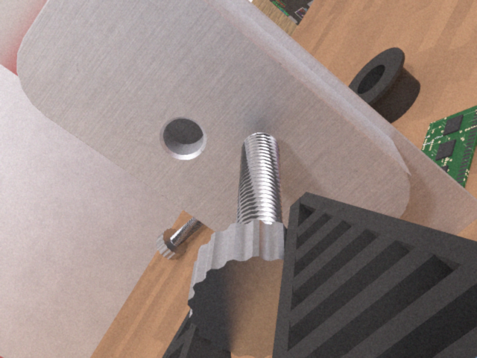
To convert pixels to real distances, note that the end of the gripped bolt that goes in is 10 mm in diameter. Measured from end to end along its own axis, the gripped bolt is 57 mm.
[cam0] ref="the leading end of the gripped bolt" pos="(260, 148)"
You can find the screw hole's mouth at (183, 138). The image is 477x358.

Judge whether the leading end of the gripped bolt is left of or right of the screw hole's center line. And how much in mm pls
20.5 mm right
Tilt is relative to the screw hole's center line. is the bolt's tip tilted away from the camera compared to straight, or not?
no
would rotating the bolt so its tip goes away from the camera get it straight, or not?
yes
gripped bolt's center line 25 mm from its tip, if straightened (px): (263, 199)
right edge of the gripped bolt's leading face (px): (278, 150)
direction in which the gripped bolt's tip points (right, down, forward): [0.03, -0.53, 0.85]
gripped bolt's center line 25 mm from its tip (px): (259, 203)
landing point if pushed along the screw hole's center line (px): (259, 138)
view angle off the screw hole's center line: 26 deg
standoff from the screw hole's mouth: 6.3 mm
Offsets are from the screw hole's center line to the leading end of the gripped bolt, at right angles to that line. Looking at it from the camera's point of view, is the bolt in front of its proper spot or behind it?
front
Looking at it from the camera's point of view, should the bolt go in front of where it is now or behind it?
behind
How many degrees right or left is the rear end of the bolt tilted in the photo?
2° left.
